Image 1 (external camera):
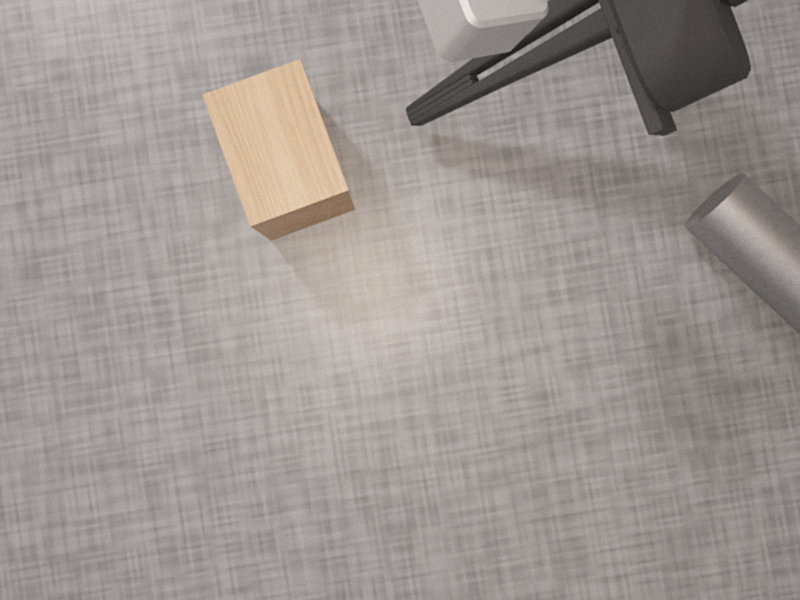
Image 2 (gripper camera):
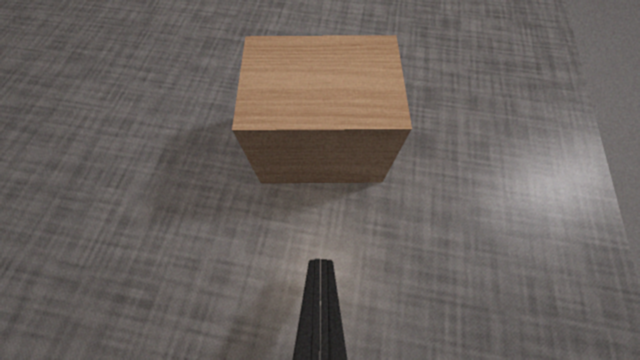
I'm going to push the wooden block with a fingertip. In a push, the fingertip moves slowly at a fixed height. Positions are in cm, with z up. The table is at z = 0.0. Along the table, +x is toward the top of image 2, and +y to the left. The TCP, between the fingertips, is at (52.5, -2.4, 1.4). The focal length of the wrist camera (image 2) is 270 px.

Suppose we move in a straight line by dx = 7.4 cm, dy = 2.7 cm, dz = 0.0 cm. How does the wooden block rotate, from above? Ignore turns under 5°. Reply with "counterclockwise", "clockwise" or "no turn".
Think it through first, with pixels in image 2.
The push goes from (320, 265) to (268, 116).
In image 2, it goes mostly up.
The center of mass is at (321, 117). Projected to the push's height, it's at (321, 129).
The push's line passes left of the center of mass.
Pushing up, left of the center of mass, turns it clockwise.
Answer: clockwise

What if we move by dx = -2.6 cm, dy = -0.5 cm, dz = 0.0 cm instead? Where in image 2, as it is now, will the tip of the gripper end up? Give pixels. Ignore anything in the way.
(333, 338)

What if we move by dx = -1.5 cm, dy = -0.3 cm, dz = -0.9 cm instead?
(329, 305)
